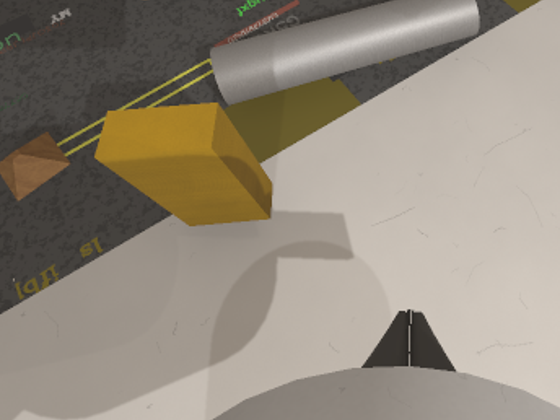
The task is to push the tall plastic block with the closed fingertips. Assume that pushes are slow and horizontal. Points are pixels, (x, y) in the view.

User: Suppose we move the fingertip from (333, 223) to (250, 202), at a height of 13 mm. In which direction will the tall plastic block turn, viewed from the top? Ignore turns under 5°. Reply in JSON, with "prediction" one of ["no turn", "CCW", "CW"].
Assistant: {"prediction": "no turn"}
